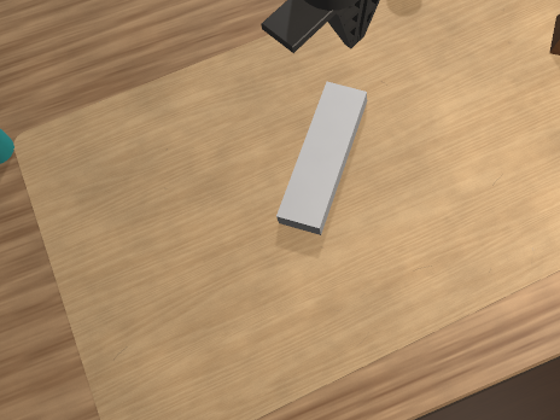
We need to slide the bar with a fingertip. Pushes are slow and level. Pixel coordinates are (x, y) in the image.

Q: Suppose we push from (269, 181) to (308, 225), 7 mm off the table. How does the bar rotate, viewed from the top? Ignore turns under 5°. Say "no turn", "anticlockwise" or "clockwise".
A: anticlockwise
